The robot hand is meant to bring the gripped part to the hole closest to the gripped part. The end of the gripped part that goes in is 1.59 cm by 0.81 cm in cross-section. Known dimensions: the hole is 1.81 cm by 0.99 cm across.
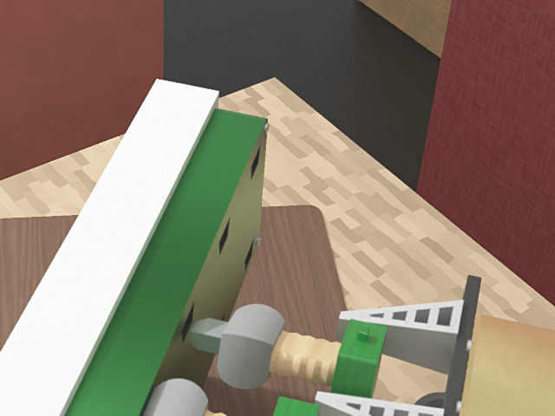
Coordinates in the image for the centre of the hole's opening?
(187, 324)

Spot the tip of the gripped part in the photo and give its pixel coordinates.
(192, 332)

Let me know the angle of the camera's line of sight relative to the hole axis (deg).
79°

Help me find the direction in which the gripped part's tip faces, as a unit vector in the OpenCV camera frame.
[-0.97, -0.20, 0.14]

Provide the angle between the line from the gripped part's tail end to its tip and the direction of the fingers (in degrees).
0°

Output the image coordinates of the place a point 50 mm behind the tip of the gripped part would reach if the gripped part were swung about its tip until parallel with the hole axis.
(313, 359)

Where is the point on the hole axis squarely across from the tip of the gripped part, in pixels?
(194, 325)

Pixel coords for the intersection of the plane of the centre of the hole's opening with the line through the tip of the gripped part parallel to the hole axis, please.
(185, 330)

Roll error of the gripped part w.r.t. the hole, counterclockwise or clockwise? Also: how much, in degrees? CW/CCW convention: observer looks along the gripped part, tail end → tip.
clockwise, 22°

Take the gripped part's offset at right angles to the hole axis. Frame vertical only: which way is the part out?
Toward the bottom

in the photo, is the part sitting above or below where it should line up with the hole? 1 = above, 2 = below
2
